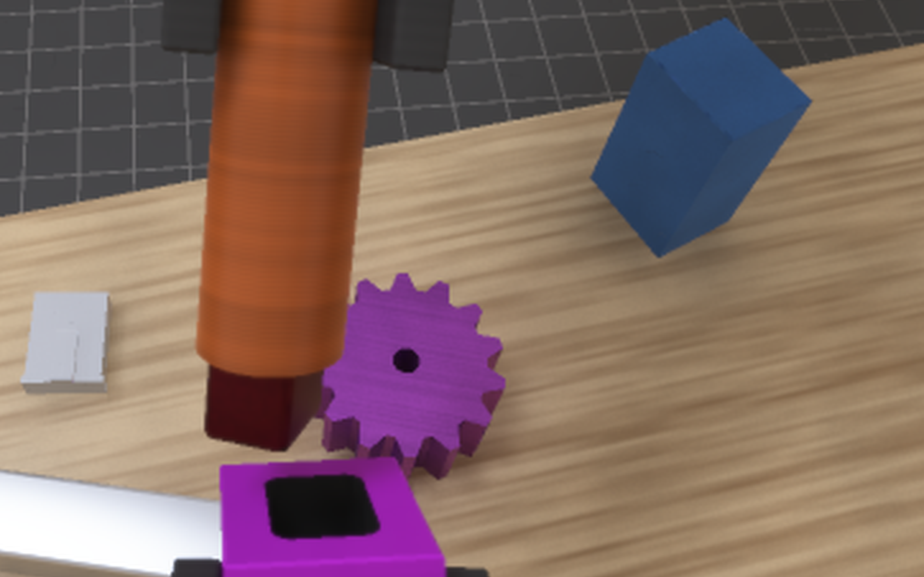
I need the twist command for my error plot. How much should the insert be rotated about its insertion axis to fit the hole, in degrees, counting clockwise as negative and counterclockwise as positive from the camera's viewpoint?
21°
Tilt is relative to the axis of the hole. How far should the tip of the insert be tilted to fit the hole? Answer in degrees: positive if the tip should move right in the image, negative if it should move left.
+6°
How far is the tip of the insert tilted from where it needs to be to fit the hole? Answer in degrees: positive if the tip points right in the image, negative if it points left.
-6°
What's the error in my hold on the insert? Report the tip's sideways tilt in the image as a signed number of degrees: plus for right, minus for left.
-6°
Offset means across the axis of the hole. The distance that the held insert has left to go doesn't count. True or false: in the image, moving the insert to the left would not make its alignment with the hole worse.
False
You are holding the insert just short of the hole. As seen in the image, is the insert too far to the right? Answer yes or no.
No
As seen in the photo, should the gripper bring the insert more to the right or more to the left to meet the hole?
It should bring it more to the right.
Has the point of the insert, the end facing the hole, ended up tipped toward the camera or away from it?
Away from it
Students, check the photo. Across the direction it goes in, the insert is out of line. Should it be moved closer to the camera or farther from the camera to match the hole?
Closer
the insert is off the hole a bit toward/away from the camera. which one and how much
away, 1 mm
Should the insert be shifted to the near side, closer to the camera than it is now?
Yes
